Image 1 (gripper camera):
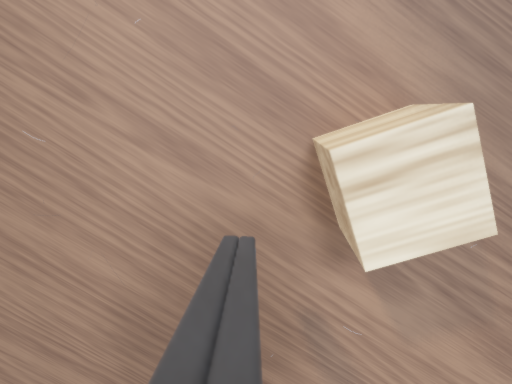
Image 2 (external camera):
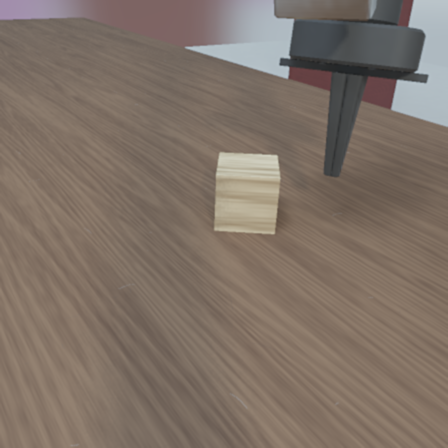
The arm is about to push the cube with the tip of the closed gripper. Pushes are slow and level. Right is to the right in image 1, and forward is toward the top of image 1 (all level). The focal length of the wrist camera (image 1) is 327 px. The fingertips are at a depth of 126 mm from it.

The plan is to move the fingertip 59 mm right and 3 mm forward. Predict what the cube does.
It slides, and turns counterclockwise by about 30° (seen from above).

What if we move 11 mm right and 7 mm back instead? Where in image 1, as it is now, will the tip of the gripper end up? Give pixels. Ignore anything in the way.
(267, 259)

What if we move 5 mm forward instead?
(239, 230)

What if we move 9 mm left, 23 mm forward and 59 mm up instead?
(161, 249)

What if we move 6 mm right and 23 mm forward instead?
(253, 182)

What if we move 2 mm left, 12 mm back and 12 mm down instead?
(236, 256)
